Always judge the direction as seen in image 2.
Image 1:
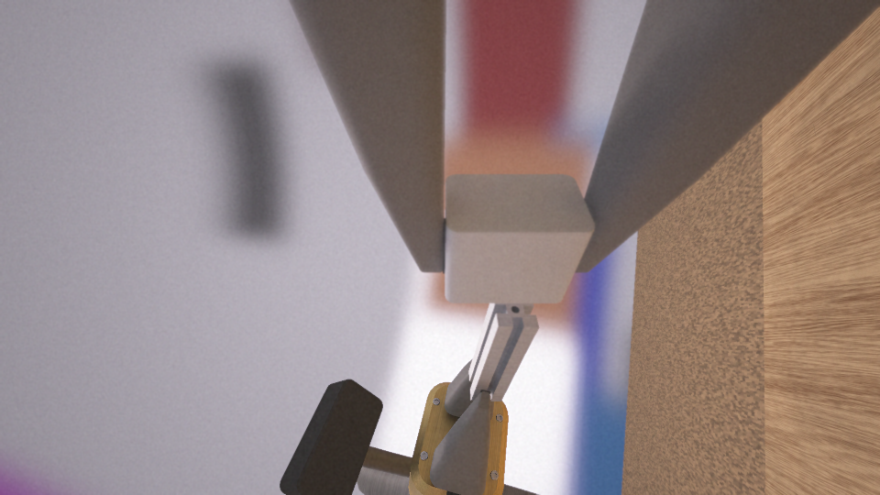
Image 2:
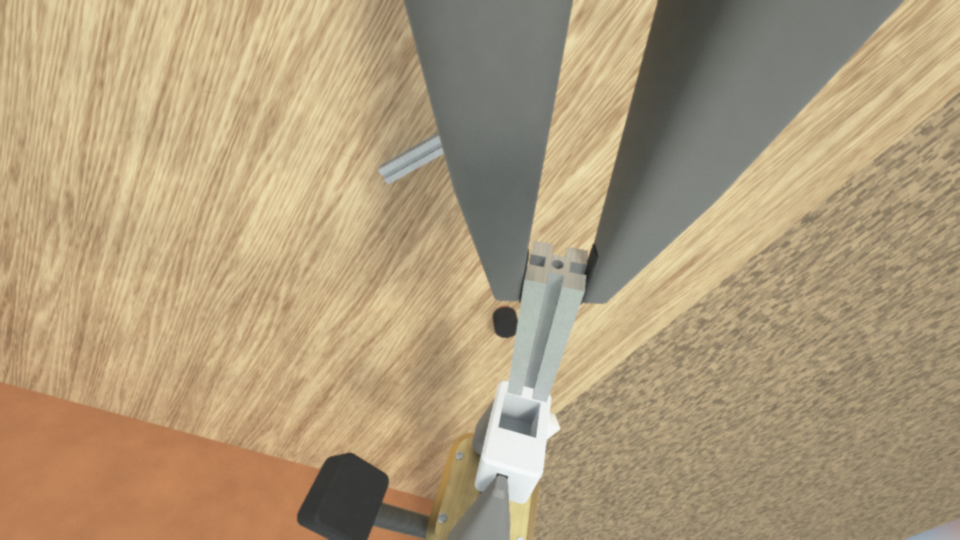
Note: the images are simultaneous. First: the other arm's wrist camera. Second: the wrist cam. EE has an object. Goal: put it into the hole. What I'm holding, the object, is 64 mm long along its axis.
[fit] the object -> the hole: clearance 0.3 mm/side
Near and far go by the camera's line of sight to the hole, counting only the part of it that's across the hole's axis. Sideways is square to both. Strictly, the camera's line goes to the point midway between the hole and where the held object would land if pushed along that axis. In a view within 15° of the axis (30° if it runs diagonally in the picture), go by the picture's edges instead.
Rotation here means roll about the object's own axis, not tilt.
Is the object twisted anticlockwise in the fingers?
No
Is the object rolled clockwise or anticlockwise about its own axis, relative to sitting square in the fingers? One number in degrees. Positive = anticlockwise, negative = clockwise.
-13
